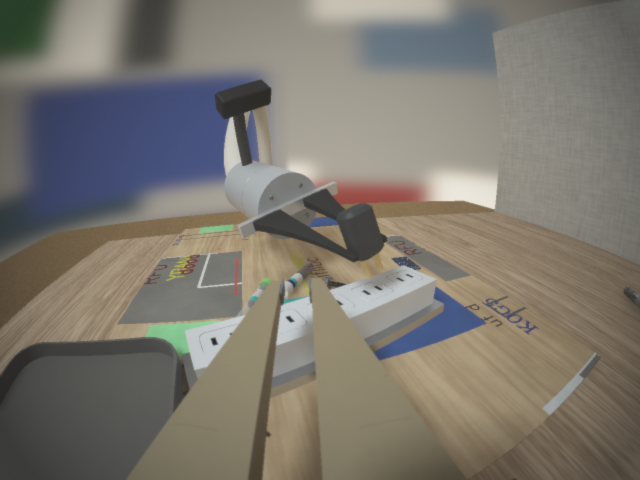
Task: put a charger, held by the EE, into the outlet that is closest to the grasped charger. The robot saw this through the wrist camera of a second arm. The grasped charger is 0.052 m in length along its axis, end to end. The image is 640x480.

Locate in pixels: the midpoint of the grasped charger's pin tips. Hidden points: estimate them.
(374, 273)

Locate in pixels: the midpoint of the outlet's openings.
(372, 290)

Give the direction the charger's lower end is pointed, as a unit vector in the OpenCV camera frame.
[0.35, 0.90, 0.26]

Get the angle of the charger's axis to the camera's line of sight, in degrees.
64.0

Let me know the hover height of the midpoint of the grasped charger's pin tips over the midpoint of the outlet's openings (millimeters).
17.6

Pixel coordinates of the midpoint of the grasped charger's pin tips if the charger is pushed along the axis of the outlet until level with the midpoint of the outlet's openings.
(373, 293)

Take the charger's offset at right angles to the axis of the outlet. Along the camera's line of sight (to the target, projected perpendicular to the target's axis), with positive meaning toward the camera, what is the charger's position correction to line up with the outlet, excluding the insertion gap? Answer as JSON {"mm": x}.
{"mm": -5.5}

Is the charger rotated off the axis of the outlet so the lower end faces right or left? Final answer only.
right

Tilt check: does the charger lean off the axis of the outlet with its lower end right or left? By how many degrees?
19.8° right
